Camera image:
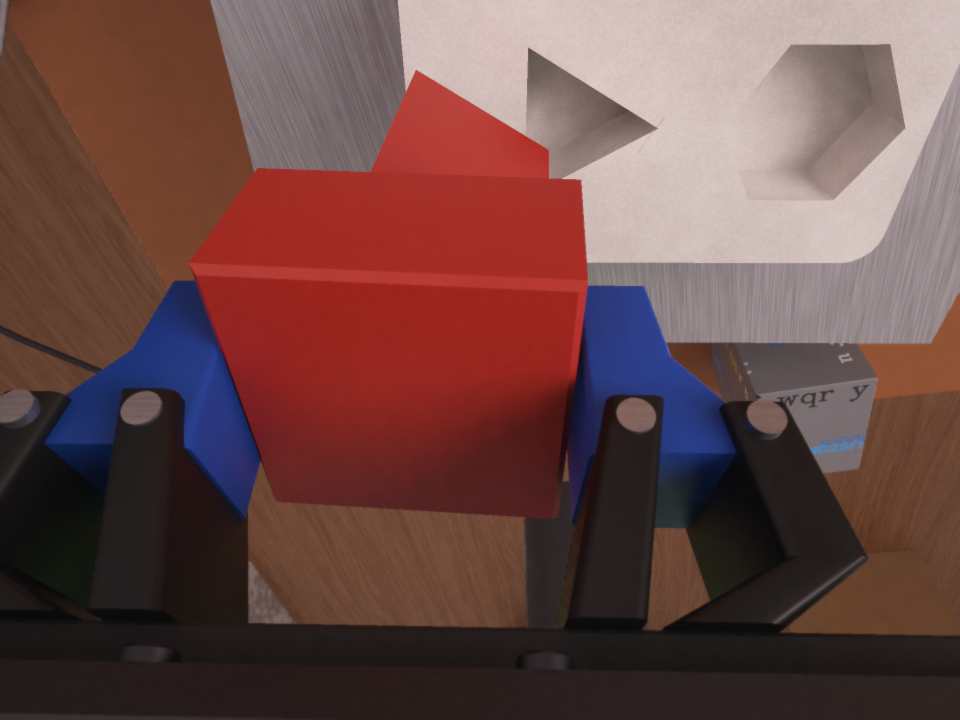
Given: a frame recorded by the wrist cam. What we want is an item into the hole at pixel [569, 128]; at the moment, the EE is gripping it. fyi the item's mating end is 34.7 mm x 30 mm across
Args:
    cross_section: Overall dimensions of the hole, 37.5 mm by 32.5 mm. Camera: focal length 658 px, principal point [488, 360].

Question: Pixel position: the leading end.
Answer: [463, 147]

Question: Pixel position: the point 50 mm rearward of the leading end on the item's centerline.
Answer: [435, 268]

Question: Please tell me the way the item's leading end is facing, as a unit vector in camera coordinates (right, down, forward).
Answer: [0.07, -0.67, 0.74]

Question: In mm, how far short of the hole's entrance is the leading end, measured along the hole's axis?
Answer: 10.7 mm

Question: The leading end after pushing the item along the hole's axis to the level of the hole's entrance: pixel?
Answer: [465, 129]

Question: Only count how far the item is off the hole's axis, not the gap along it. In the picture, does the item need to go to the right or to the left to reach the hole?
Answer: It needs to go to the right.

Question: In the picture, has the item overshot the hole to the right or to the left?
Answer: It has overshot to the left.

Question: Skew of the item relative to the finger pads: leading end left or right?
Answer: right

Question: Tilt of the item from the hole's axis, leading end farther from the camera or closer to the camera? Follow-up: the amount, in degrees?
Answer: closer, 1°
